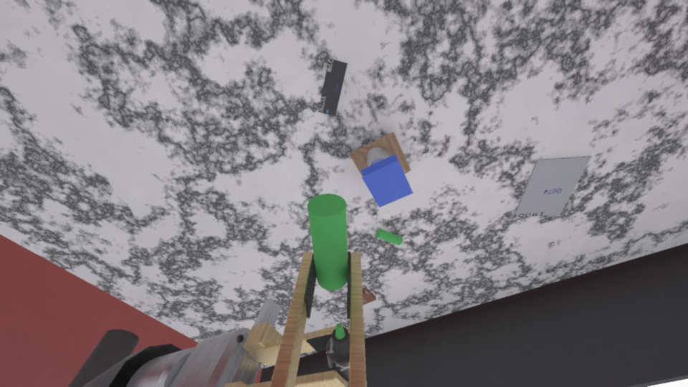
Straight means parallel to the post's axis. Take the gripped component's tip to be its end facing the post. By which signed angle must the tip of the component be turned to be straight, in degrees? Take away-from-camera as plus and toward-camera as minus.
-8°
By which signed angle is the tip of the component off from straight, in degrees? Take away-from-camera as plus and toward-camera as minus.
+8°
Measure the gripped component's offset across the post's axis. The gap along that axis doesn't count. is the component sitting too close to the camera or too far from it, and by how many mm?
too far from the camera, 3.6 mm
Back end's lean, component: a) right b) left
a
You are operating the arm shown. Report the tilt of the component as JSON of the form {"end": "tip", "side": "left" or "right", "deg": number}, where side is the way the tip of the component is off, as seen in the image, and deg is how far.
{"end": "tip", "side": "left", "deg": 3}
